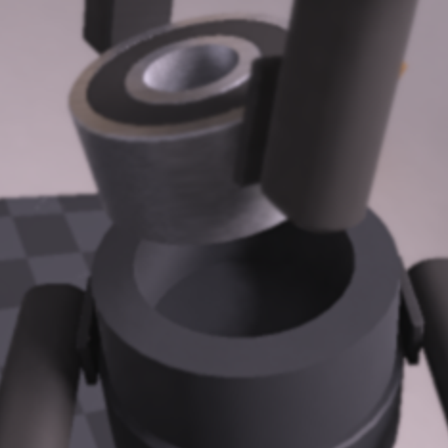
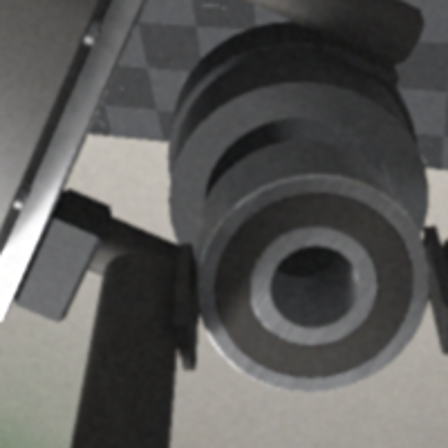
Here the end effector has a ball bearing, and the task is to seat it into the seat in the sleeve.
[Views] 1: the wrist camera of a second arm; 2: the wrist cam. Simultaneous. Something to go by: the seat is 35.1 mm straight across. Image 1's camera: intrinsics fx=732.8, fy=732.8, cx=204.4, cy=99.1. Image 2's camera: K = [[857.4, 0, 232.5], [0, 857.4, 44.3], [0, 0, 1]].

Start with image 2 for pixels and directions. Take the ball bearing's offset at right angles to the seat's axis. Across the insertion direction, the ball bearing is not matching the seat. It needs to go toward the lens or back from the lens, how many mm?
Back from the lens, 3.9 mm.
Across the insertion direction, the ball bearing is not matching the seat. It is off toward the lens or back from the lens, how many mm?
Toward the lens, 3.9 mm.
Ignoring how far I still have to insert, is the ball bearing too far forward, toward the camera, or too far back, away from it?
It's too far forward.
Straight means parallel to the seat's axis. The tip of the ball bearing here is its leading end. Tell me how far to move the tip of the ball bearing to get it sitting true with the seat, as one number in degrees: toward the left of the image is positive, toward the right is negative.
-4°
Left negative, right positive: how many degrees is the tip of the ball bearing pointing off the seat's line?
-4°
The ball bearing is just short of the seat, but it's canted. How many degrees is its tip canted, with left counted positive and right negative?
+4°
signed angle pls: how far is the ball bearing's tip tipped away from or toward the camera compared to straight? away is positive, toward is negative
+7°
